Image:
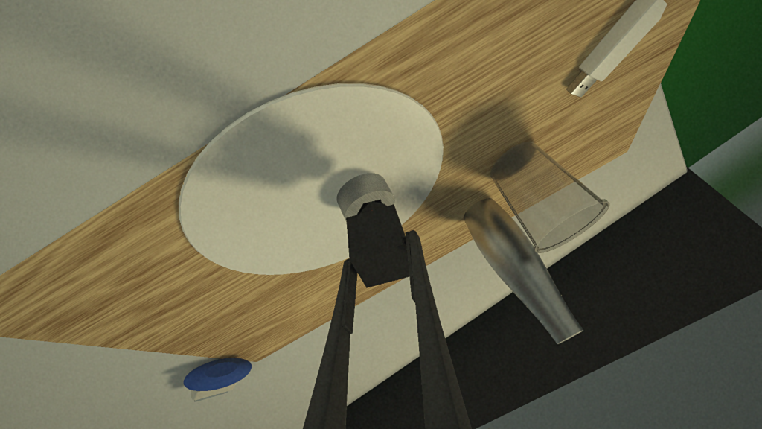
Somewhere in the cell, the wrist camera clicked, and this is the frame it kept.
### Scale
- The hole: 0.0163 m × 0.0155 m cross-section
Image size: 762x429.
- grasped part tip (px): (374, 209)
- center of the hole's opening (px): (370, 209)
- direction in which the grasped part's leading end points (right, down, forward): [-0.13, -0.71, 0.69]
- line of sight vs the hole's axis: 57°
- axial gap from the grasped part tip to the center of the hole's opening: 9 mm
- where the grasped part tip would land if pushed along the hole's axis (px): (367, 196)
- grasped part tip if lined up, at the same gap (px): (376, 222)
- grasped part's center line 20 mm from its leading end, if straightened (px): (390, 241)
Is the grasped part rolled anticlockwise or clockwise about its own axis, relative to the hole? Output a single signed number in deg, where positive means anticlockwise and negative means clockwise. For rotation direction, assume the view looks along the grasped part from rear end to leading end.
-13
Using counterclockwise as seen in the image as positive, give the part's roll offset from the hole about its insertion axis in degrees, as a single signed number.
-13
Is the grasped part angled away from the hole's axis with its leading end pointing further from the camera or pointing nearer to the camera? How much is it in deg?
13° further
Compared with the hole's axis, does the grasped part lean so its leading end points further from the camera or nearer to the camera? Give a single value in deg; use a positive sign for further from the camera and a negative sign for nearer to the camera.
13
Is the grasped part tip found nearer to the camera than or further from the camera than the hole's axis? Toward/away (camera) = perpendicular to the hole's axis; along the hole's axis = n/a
nearer
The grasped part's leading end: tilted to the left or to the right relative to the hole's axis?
right
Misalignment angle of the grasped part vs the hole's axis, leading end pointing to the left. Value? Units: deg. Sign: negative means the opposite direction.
-13
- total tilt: 19°
